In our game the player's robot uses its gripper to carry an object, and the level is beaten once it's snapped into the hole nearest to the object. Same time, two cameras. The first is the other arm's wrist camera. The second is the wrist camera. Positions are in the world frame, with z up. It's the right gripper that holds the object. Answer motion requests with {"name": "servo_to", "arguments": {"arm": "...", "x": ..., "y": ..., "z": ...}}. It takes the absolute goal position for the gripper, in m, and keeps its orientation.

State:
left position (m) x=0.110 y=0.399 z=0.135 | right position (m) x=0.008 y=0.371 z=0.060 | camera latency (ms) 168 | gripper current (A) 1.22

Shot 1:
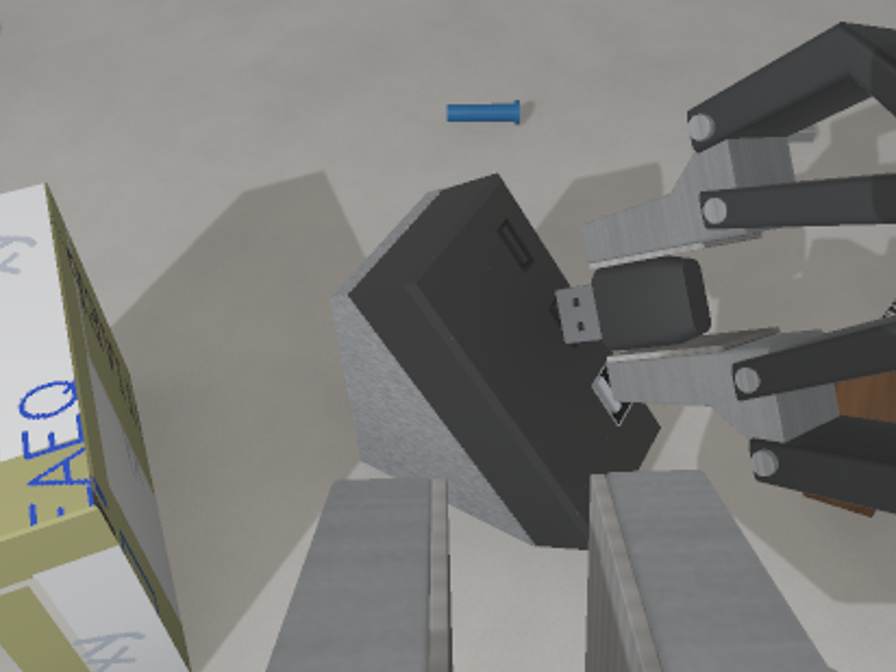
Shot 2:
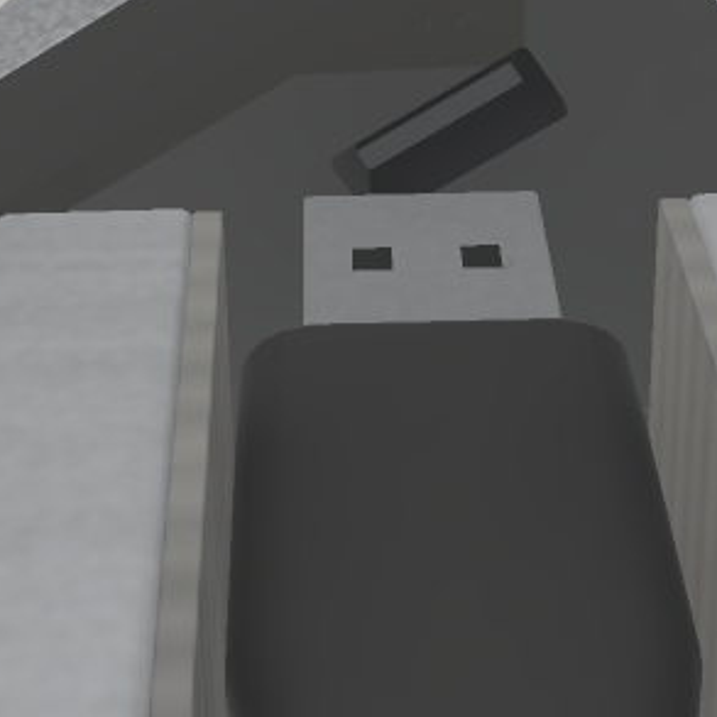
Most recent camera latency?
168 ms

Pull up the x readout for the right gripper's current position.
0.008
